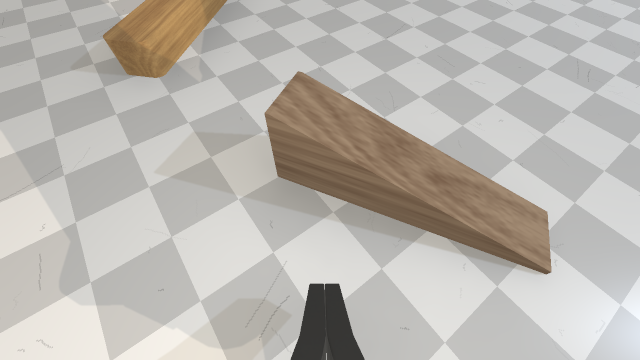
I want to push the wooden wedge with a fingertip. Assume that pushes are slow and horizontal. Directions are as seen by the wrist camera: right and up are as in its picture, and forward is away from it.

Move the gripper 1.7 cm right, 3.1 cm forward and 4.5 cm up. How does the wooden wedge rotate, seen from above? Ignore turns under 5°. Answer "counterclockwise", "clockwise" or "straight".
clockwise

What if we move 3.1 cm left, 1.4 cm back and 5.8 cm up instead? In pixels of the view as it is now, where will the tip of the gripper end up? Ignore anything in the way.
[210, 103]

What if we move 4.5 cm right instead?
[464, 296]

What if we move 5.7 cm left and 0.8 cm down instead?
[146, 319]

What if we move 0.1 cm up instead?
[324, 292]
